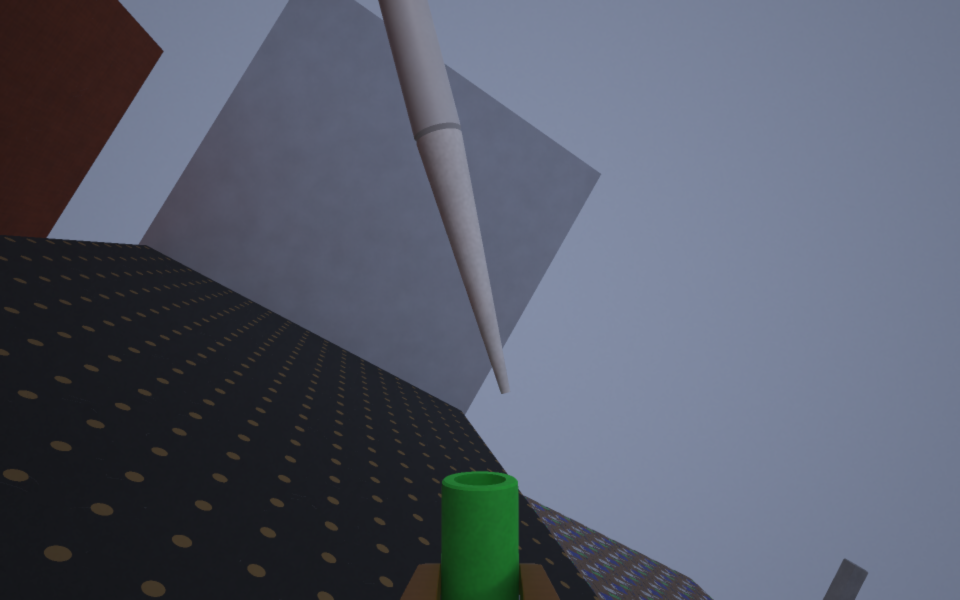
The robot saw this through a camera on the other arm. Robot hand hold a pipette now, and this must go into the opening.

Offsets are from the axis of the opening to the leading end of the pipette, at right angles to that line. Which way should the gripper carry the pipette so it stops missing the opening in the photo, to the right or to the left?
It should carry it to the left.
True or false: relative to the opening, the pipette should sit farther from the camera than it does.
False
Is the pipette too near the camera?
No
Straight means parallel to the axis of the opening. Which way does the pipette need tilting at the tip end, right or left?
Left
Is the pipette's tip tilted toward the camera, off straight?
No.
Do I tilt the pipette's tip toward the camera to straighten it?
Yes.
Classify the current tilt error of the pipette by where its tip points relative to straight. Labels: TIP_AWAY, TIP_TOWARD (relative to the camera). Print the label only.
TIP_AWAY
